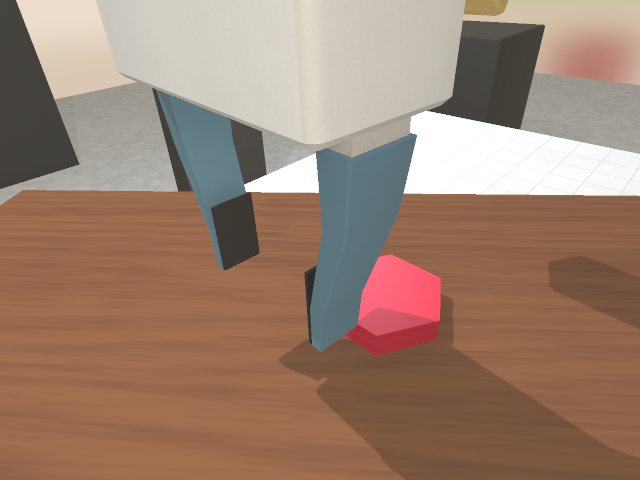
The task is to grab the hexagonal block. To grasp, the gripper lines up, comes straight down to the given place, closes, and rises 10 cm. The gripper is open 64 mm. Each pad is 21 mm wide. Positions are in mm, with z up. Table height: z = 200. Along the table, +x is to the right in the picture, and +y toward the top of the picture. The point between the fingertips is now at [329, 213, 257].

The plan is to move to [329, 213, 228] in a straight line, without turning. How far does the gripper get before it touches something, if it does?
All the way

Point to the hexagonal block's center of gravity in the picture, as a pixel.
[384, 299]
